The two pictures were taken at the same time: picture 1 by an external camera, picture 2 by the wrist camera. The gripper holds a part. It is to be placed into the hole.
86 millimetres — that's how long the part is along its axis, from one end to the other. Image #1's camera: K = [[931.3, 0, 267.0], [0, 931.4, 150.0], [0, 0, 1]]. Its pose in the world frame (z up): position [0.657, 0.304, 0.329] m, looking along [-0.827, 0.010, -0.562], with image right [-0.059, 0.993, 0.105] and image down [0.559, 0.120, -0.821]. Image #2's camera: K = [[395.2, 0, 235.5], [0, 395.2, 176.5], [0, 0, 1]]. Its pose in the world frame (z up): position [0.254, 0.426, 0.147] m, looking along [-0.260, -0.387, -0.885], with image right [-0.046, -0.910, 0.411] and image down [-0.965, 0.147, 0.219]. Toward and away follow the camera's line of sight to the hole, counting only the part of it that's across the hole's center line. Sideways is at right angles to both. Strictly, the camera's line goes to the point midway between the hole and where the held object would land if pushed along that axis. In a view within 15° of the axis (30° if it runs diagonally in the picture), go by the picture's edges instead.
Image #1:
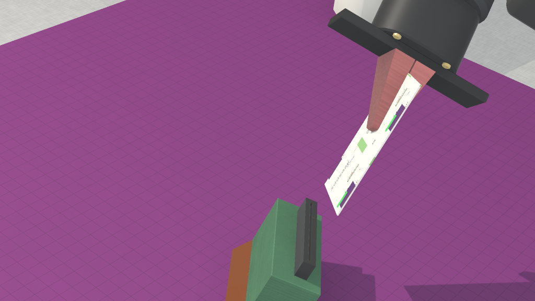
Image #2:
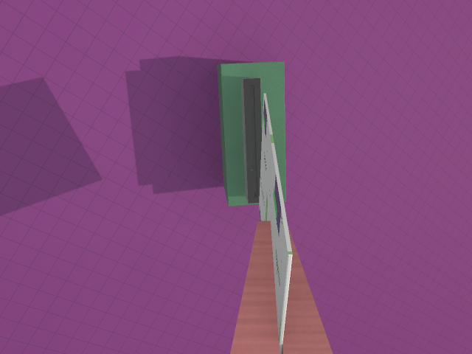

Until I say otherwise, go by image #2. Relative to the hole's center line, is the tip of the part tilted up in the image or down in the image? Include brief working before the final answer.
Tip at (262, 153)
50 mm back along its center line: (270, 234)
If it were straight, that would be at (287, 187)
The difference has a component of 50.0 px down in the image
At about 3.07 px/mm, that's 50.0 / 3.07 = 16.3 mm
Its back end leans asin(16.3 / 50) = 19° that way, so its tip points up in the image
Answer: up
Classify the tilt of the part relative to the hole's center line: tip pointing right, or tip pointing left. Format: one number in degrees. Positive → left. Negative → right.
-5
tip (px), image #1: (330, 199)
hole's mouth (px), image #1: (310, 230)
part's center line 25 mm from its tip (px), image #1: (353, 164)
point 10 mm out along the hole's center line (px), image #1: (318, 218)
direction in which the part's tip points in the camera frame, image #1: [-0.51, 0.83, 0.21]
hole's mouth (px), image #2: (253, 143)
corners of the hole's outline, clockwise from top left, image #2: (250, 88), (253, 88), (256, 194), (254, 194)
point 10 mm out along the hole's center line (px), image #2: (256, 146)
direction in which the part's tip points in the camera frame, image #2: [0.00, -0.56, 0.83]
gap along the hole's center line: 26.2 mm
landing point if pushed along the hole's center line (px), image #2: (253, 143)
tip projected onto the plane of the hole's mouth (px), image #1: (310, 230)
